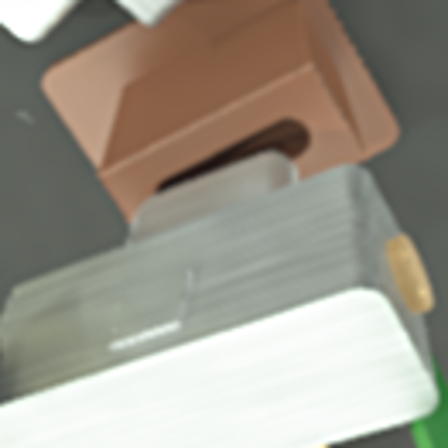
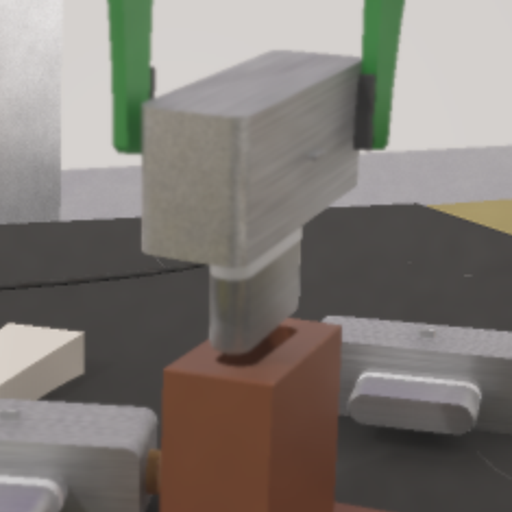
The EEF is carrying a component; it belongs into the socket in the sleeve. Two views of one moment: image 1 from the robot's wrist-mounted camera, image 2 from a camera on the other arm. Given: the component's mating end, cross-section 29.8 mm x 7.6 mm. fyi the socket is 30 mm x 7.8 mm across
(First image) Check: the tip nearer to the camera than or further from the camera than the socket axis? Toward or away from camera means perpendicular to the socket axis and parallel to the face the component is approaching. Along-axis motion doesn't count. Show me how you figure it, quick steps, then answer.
The first image: tip at (215, 192), socket at (231, 167)
The second image: tip at (255, 326), socket at (258, 344)
Let g be the gap along the axis, d the offset away from the first image's camera, and s the offset to the right in the first image
s ≈ -2.8 mm
In the first image it looks 4.1 mm out along the axis: 0.48 g + 0.88 d + 0.02 s = 4.1
In the second image it looks 3.3 mm out along the axis: 0.96 g - 0.21 d + 0.18 s = 3.3
Solving: g = 4.5 mm, d = 2.3 mm
=> further
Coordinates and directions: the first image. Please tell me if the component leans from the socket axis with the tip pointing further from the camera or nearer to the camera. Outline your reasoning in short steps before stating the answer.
If it were straight, the component would be seen about 30° from end-on
It's seen about 35° from end-on
Its tail end leans 35 - 30 = 5° further from the camera, so its tip points nearer to the camera
=> nearer
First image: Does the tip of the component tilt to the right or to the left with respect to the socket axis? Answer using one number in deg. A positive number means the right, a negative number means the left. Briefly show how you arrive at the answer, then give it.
Tip at (215, 192)
30 mm back along its center line: (195, 321)
If it were straight, that would be at (213, 308)
The difference has a component of 17.2 px to the left
At about 7.39 px/mm, that's 17.2 / 7.39 = 2.3 mm
Its tail end leans asin(2.3 / 30) = 4° that way, so its tip points to the right
=> +4
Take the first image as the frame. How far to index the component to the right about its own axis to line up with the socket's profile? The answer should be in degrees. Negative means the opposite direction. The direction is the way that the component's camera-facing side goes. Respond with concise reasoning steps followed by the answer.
Across its tip, its midline runs from (144, 219) to (290, 164)
Matched to the socket, that would run from (146, 223) to (288, 160)
So it's rolled about 3° to the right
=> -3
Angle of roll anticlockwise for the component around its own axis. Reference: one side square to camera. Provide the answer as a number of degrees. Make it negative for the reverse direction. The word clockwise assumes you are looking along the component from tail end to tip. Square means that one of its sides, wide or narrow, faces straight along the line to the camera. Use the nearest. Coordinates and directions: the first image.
+35
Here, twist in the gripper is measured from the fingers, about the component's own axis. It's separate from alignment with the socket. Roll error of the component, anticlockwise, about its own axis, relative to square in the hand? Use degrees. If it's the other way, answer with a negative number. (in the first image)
+27
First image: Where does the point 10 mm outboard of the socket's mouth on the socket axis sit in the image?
(232, 198)
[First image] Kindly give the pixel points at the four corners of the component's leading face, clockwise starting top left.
(133, 203), (281, 146), (300, 181), (153, 235)
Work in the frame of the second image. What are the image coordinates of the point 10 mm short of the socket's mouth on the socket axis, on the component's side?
(260, 292)
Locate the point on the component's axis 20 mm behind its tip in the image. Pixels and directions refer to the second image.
(258, 222)
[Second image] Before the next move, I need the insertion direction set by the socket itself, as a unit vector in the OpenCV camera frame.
[-0.02, 0.98, 0.18]
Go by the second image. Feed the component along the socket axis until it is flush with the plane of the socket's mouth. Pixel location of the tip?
(254, 349)
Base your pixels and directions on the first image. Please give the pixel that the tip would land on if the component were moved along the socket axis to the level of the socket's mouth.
(215, 179)
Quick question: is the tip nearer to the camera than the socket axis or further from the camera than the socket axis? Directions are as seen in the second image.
nearer
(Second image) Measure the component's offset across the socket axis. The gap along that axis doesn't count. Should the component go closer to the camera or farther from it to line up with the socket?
Farther
